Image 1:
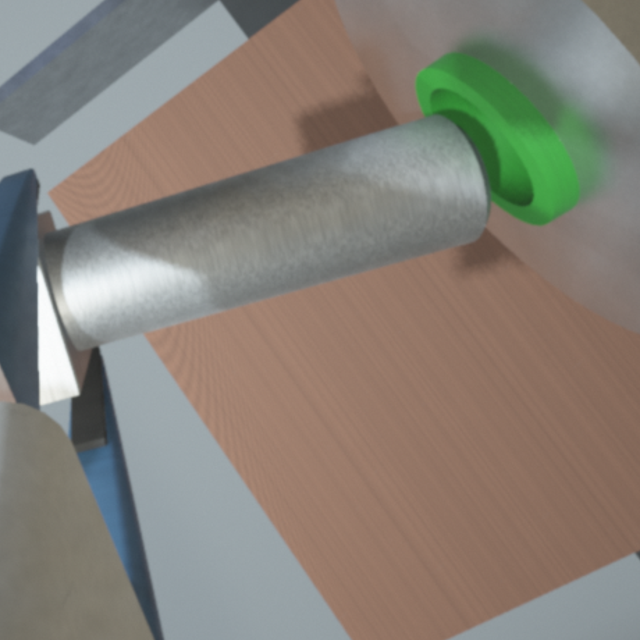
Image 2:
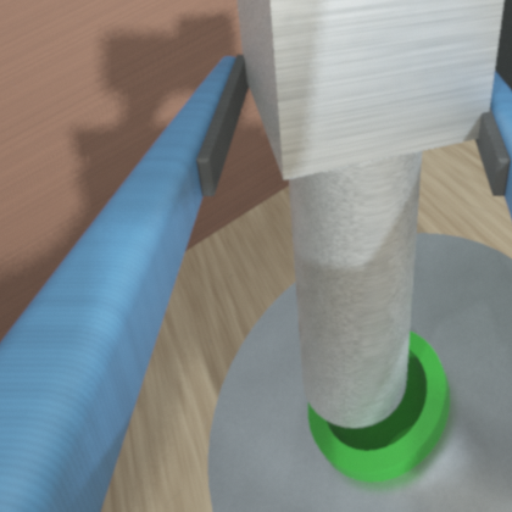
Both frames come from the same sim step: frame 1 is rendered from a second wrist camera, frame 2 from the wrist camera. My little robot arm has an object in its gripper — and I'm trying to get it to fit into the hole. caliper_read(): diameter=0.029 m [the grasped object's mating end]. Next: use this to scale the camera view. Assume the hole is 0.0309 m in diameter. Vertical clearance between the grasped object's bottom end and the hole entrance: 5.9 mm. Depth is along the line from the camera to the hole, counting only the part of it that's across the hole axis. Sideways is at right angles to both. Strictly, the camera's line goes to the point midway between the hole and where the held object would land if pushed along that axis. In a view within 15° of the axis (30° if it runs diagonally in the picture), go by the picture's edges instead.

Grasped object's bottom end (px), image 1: [457, 176]
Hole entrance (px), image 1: [478, 147]
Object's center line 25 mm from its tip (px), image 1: [342, 210]
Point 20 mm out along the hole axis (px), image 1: [393, 202]
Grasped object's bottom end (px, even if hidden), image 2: [354, 379]
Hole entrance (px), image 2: [374, 391]
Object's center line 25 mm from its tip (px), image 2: [354, 319]
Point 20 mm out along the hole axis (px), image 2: [350, 350]
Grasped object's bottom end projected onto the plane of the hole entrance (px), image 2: [361, 390]
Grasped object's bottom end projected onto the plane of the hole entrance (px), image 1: [483, 160]

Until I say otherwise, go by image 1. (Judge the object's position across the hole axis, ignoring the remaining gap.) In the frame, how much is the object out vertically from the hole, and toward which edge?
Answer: 3 mm, toward the bottom edge

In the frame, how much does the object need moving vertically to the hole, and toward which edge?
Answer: 3 mm, toward the top edge

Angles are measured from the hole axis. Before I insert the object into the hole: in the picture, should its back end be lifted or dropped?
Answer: Dropped

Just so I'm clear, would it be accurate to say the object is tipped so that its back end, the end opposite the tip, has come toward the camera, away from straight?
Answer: Yes

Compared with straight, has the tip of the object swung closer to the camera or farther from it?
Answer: farther

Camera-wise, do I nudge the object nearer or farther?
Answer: nearer
